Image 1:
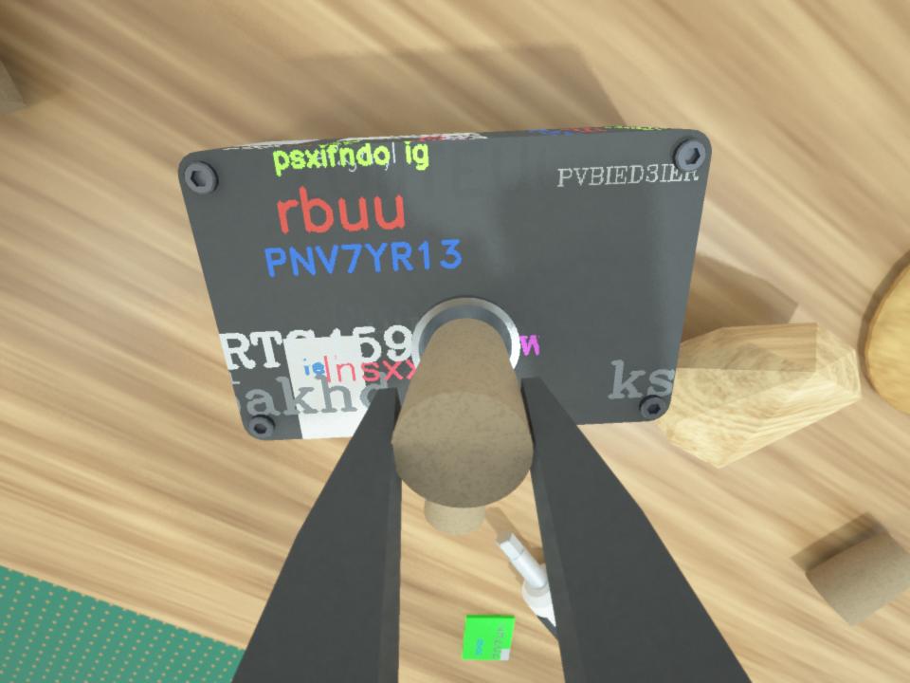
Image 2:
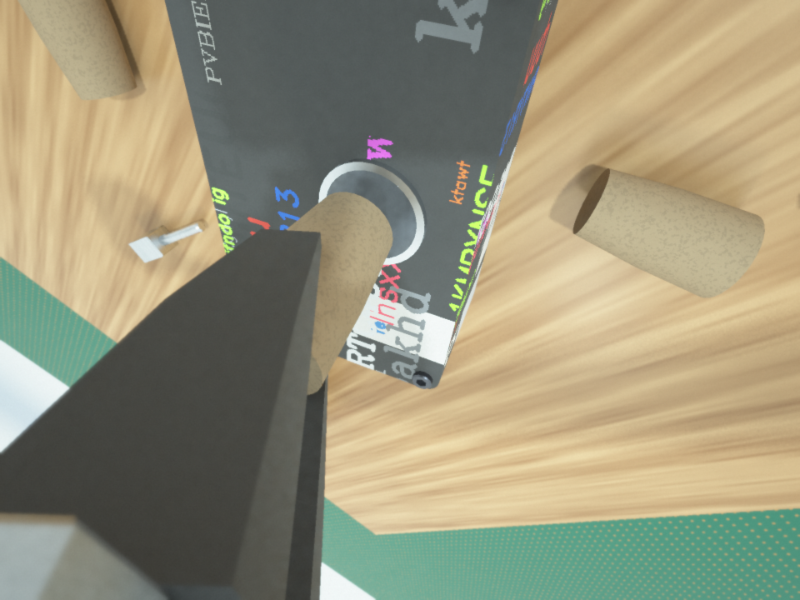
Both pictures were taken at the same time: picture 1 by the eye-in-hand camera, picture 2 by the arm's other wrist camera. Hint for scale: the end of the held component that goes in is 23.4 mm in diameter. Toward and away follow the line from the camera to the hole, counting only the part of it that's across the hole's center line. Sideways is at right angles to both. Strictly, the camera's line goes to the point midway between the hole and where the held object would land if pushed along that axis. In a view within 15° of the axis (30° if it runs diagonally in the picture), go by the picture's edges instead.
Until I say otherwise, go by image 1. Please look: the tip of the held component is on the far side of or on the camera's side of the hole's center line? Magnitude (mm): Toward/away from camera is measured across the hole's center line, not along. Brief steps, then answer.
Image 1: tip at (466, 354), hole at (465, 349)
Image 2: tip at (354, 228), hole at (369, 217)
Let g be the gap along the axis, d the offset away from image 1's camera, and s the offset to the right in image 1
s ≈ 0.1 mm
In image 1 it looks 1.4 mm out along the axis: 0.43 g + 0.9 d = 1.4
In image 2 it looks 4.3 mm out along the axis: 0.64 g - 0.43 d - 0.64 s = 4.3
Solving: g = 6.0 mm, d = -1.3 mm
Answer: 1.3 mm to the camera's side
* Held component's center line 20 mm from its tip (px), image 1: (464, 397)
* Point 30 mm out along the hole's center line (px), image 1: (472, 412)
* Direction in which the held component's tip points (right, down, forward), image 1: [0.04, -0.42, 0.91]
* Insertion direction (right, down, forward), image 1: [-0.03, -0.41, 0.91]
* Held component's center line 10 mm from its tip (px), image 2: (335, 254)
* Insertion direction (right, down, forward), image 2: [0.36, -0.63, 0.69]
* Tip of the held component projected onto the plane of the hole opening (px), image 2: (365, 216)
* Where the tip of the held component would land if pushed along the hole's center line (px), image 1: (465, 344)
